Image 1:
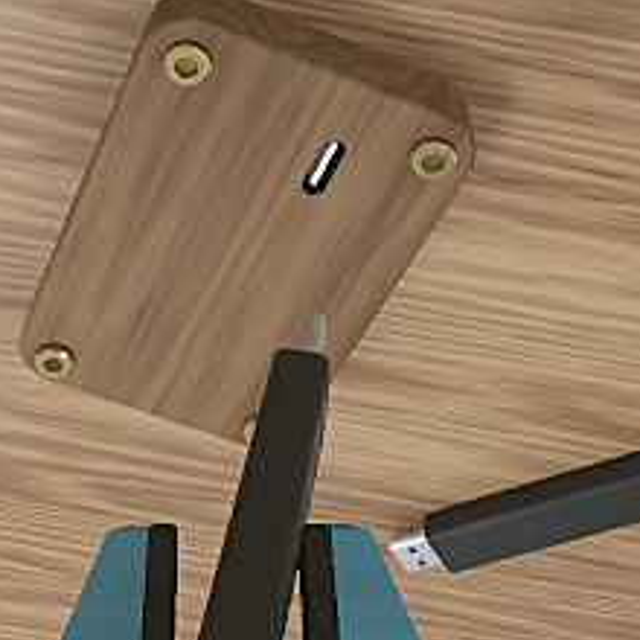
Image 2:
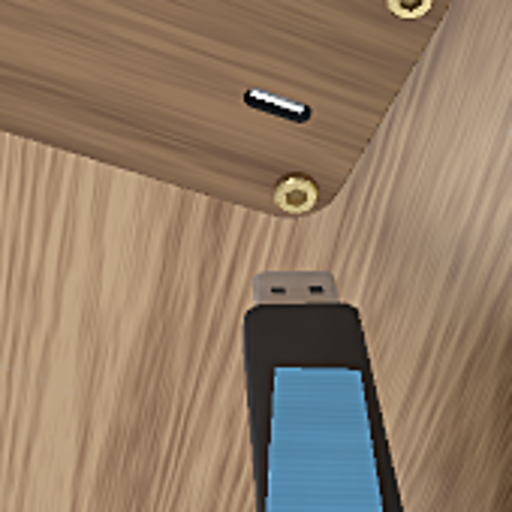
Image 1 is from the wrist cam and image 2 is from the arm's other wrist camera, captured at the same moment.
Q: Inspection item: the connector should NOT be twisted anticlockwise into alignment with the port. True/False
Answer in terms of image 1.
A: True
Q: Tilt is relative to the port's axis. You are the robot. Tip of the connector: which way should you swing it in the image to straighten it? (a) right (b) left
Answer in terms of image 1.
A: b
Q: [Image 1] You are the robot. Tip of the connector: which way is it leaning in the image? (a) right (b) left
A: a
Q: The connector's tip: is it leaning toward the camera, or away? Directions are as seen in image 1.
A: away
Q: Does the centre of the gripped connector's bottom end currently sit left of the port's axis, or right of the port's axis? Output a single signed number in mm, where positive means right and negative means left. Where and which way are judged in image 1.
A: -0.4
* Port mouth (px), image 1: (323, 168)
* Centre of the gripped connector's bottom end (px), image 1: (312, 341)
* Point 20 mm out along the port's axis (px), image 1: (318, 278)
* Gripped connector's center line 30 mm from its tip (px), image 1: (252, 596)
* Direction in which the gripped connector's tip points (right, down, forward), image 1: [0.19, -0.51, 0.84]
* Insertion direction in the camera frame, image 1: [0.07, -0.56, 0.82]
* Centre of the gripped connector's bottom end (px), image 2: (293, 279)
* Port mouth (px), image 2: (277, 105)
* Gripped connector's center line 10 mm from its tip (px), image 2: (303, 346)
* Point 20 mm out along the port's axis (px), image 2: (283, 215)
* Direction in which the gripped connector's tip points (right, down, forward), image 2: [-0.13, -0.41, 0.90]
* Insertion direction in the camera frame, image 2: [-0.07, -0.52, 0.85]
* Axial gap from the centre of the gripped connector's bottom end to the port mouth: 30.1 mm
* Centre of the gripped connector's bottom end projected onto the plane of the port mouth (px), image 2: (283, 103)
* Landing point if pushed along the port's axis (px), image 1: (320, 163)
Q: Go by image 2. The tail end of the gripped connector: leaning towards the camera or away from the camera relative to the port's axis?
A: Towards
